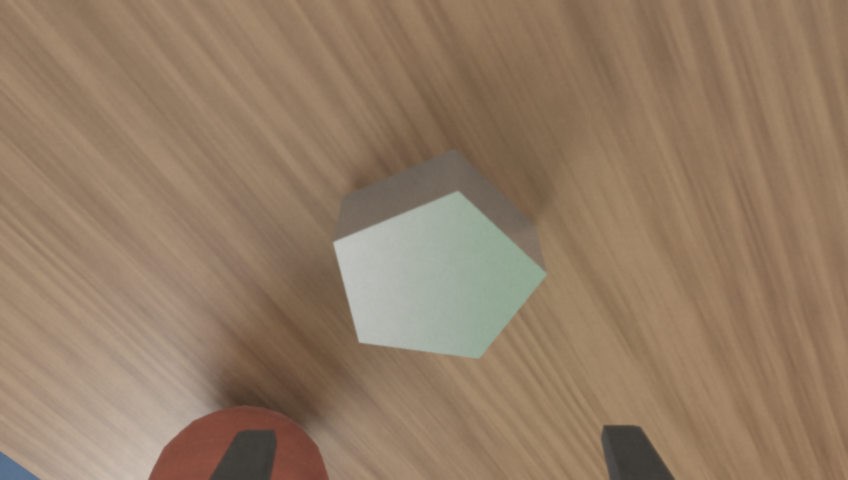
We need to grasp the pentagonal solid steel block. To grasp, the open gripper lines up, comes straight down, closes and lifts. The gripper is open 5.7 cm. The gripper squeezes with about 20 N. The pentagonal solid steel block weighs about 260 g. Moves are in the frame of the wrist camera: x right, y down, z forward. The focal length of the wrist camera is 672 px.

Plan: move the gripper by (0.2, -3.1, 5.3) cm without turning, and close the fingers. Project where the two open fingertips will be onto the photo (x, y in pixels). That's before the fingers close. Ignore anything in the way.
(331, 251) and (555, 247)

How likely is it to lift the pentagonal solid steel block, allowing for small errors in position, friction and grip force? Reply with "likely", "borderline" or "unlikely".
likely
